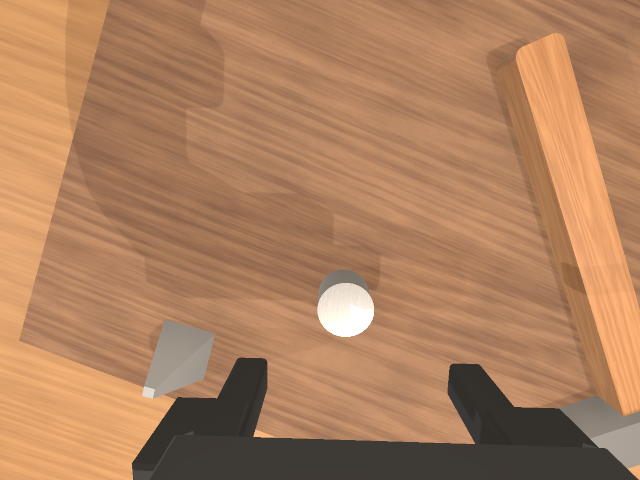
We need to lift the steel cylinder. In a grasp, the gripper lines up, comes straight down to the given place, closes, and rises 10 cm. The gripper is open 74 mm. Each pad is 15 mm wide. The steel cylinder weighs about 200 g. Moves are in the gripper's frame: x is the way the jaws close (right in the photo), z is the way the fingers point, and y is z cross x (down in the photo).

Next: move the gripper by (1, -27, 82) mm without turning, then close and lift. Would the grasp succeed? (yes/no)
no

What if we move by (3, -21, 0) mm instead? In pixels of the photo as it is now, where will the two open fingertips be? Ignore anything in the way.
(274, 326) and (459, 330)

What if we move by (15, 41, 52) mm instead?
(309, 389) and (437, 393)

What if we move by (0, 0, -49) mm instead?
(237, 469) and (508, 478)

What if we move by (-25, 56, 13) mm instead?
(221, 464) and (375, 469)

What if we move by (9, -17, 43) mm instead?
(299, 300) and (440, 303)

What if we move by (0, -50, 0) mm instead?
(266, 255) and (457, 259)

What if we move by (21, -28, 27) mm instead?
(320, 289) and (476, 292)

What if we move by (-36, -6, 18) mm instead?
(197, 338) and (357, 342)
